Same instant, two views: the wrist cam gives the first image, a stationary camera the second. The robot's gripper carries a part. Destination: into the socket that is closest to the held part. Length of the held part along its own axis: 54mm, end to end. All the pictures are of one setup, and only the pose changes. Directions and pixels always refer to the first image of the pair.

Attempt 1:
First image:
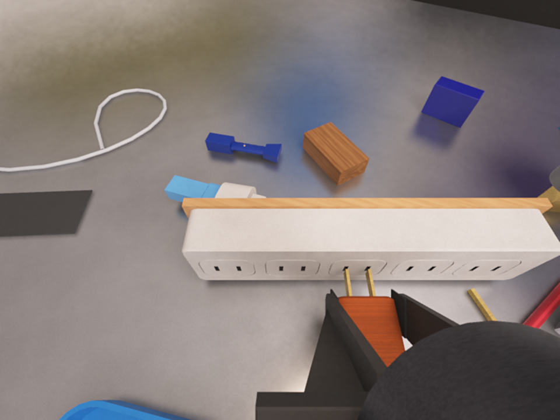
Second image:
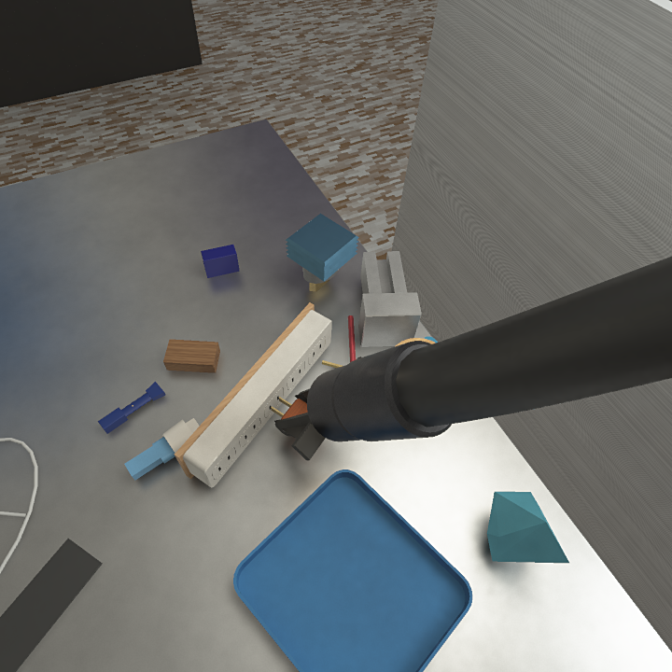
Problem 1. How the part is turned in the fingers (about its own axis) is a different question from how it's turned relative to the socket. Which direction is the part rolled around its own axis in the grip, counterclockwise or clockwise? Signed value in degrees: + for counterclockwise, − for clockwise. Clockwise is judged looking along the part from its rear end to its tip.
0

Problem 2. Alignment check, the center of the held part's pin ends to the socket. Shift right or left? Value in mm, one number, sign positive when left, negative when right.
0.0

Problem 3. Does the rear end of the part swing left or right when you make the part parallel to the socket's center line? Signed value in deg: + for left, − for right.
0

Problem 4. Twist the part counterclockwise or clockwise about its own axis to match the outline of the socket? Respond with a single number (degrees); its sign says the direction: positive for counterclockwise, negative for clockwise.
0

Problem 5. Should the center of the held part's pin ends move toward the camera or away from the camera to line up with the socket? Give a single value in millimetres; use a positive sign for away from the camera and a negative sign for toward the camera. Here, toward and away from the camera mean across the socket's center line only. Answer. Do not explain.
0.0

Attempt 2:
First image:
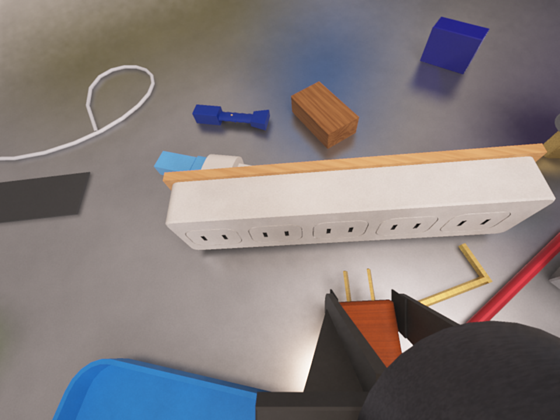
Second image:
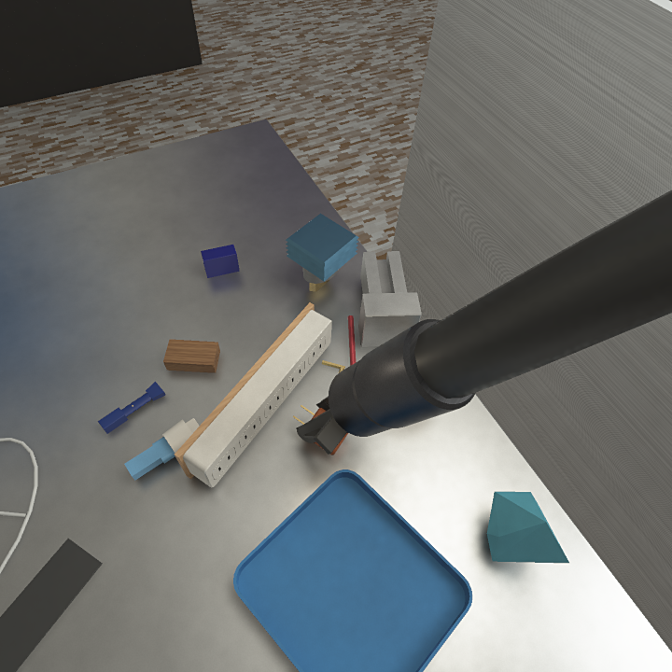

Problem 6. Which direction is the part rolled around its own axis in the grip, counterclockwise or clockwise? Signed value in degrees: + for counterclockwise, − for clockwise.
23

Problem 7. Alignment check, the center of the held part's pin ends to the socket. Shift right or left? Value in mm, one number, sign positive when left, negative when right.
6.2

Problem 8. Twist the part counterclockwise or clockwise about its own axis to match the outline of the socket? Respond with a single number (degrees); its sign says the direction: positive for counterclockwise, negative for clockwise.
-18

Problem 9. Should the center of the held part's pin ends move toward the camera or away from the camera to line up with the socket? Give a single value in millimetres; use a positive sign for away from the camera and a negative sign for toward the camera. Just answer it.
-5.4

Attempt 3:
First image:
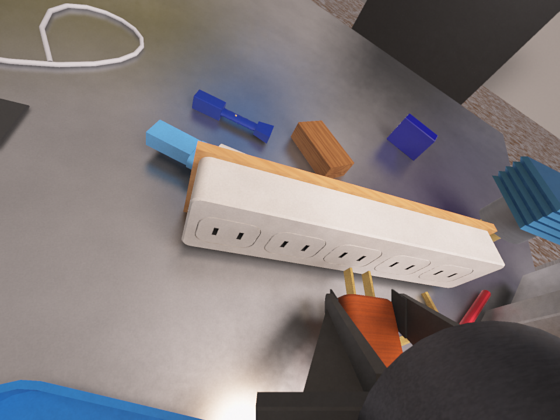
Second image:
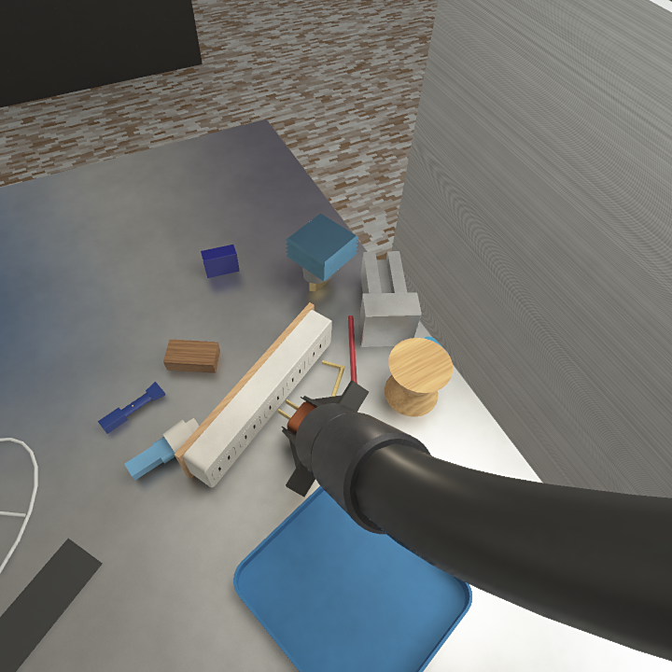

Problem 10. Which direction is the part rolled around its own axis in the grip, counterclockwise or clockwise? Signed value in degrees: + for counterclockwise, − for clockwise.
-24

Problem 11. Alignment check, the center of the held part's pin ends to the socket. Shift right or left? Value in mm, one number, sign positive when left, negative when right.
1.2

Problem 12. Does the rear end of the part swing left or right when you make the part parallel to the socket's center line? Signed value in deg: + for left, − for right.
-1

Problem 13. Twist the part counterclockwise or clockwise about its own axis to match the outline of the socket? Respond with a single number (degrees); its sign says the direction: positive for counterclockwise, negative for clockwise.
2

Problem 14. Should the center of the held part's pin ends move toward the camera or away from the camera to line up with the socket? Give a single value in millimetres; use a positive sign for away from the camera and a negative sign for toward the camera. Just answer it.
-1.6
